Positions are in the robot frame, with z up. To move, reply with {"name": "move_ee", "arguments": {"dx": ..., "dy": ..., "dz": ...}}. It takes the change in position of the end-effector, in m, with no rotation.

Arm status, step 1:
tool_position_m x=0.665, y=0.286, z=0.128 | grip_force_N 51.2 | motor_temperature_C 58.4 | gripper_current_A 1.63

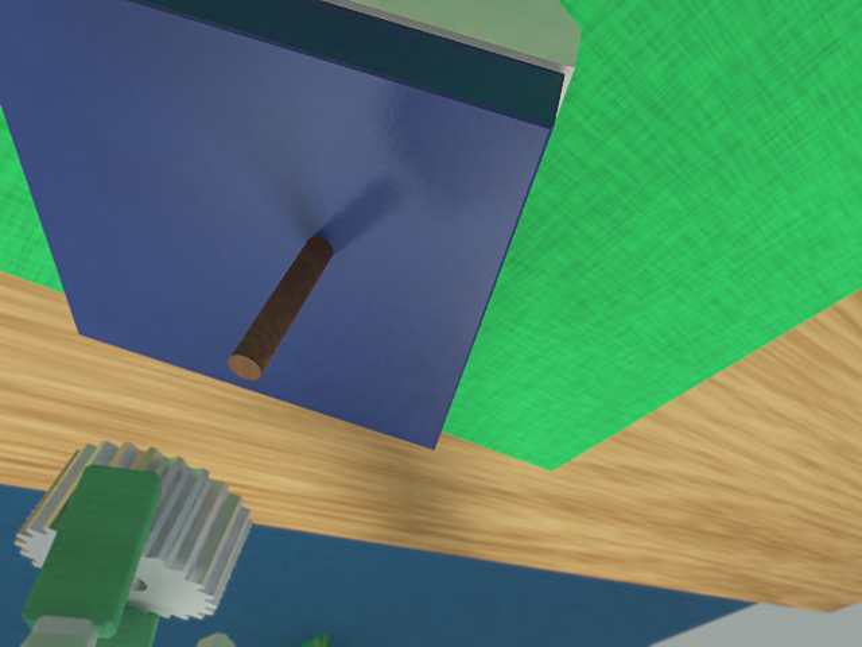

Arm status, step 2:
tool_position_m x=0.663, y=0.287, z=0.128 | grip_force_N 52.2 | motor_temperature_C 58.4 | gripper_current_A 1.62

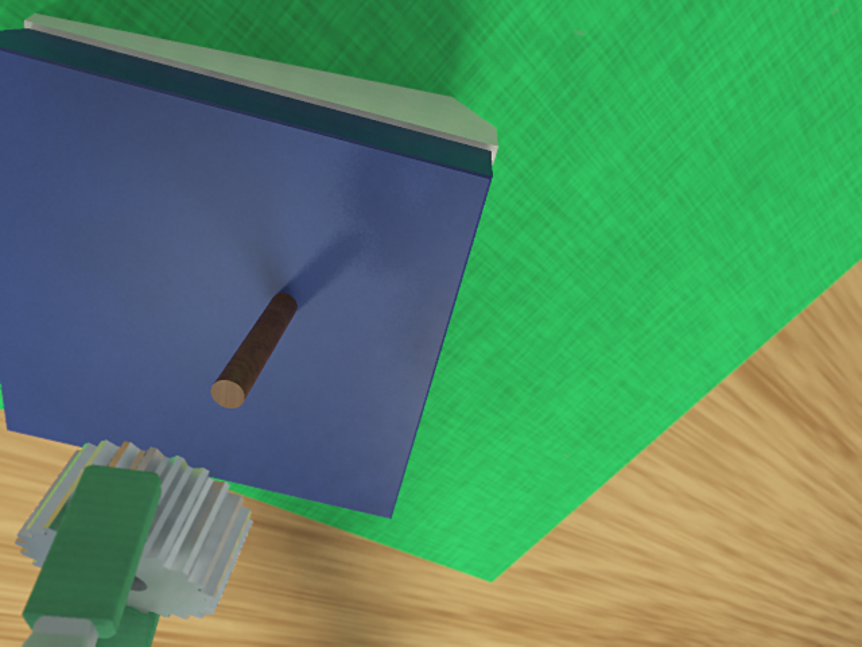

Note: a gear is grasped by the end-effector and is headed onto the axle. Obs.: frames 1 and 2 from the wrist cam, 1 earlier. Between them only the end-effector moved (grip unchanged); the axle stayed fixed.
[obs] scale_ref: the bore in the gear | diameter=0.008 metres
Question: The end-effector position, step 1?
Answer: x=0.665, y=0.286, z=0.128
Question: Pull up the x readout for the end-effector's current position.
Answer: 0.663 m
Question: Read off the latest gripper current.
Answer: 1.62 A
